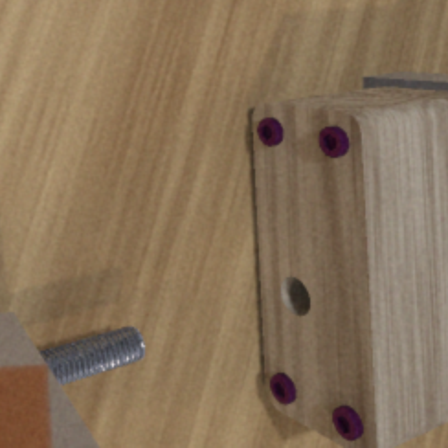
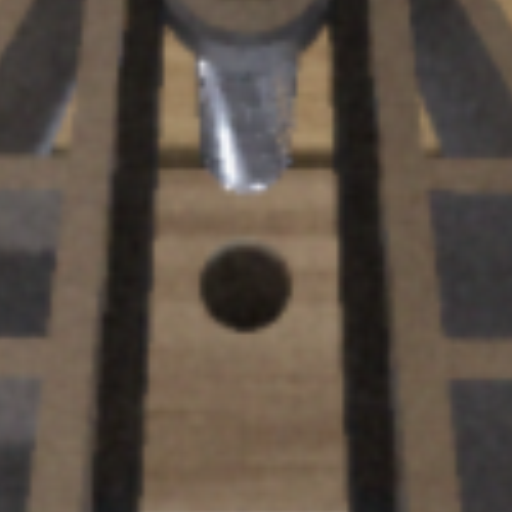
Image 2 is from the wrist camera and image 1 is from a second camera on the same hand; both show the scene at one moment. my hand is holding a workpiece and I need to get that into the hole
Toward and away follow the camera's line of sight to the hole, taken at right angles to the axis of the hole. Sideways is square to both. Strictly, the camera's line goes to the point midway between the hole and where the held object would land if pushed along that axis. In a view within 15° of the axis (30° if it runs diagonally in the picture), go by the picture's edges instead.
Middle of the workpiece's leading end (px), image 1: [135, 342]
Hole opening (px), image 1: [295, 296]
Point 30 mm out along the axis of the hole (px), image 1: [173, 333]
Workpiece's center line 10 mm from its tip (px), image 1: [86, 357]
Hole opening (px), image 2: [245, 284]
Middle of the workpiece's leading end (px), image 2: [246, 147]
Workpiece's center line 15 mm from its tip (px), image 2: [246, 76]
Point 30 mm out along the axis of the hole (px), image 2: [246, 188]
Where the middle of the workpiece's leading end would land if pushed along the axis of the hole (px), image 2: [245, 276]
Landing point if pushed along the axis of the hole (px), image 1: [292, 295]

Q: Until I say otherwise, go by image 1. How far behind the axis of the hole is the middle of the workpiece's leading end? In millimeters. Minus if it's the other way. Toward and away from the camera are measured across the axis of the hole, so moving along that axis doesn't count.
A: 0.6

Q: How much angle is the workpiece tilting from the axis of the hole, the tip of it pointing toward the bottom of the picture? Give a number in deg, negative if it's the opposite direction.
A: 0.1
